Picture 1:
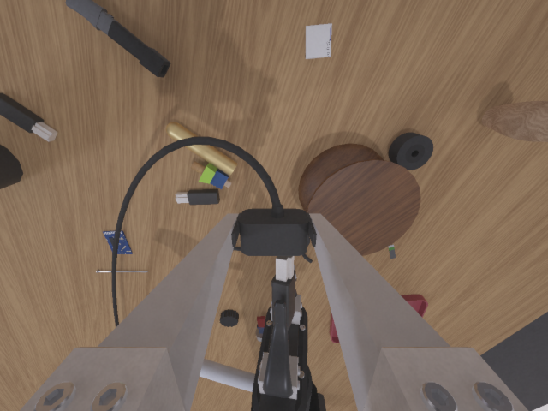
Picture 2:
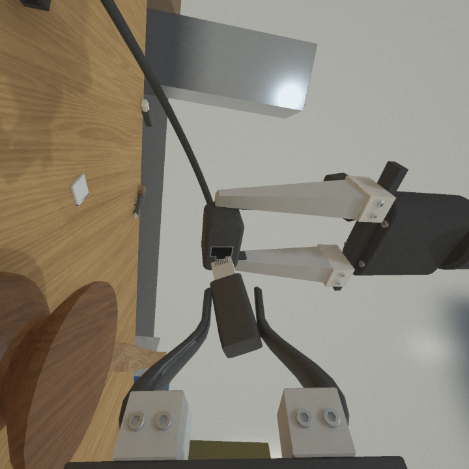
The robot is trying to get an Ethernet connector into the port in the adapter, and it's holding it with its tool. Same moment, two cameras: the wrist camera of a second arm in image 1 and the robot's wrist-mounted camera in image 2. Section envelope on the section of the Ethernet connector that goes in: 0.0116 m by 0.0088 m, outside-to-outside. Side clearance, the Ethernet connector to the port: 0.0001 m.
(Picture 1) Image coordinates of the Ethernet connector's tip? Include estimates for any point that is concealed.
[284, 254]
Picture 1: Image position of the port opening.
[277, 246]
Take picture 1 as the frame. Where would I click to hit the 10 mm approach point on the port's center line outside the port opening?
[277, 260]
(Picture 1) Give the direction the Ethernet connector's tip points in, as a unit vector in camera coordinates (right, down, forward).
[-0.01, -0.95, -0.31]
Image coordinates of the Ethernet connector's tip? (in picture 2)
[222, 263]
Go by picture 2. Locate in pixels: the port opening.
[221, 251]
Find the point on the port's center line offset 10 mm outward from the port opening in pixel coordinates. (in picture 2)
[223, 263]
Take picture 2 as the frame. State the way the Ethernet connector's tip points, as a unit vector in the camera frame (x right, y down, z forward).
[-0.21, -0.61, 0.76]
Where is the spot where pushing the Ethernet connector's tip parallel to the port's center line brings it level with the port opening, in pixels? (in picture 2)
[221, 257]
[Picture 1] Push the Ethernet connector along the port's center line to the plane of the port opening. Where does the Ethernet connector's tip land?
[284, 247]
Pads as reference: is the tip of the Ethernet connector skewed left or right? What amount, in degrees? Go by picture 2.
left, 11°
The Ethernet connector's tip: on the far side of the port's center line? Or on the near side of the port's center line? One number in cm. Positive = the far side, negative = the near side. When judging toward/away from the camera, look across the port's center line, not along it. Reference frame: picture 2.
0.41
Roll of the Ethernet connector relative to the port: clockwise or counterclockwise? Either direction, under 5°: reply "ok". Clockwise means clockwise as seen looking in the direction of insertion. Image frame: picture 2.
counterclockwise
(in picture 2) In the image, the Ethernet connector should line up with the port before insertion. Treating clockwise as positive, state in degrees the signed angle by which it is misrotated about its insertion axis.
-21°
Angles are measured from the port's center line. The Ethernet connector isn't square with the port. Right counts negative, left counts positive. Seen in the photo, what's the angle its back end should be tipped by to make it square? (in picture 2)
3°
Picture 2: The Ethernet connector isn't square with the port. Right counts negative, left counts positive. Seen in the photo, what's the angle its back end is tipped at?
-3°
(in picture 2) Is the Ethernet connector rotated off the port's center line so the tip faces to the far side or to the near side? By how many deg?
near side, 1°
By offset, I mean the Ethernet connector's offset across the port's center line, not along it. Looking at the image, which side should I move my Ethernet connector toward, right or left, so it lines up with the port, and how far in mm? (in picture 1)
Left, 4.2 mm
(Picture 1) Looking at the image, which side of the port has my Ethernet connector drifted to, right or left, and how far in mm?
Right, 4.2 mm
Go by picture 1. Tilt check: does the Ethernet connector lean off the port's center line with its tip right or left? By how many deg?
left, 1°
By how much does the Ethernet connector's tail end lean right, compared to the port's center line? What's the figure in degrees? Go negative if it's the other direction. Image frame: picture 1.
1
